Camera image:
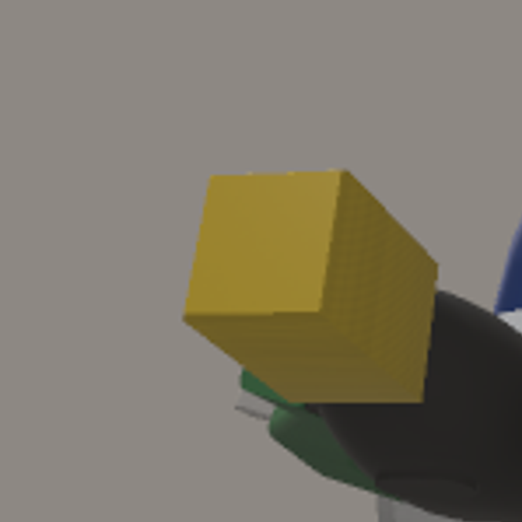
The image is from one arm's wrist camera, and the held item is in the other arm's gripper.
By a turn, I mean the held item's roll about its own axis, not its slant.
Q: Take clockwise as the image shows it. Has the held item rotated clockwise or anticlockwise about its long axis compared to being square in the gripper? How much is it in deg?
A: Anticlockwise, 16°

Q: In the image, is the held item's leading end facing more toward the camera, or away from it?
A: Toward
